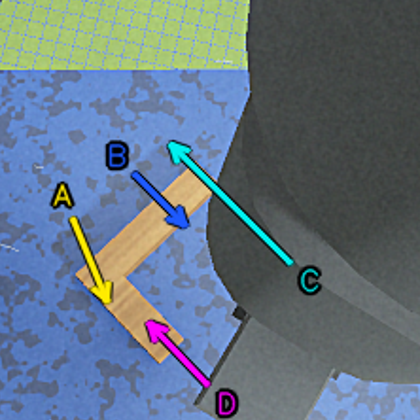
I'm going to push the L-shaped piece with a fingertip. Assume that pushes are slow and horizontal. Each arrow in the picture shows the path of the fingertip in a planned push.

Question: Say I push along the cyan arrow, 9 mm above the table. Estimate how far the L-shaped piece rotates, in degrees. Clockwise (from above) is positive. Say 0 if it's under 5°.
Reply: -29
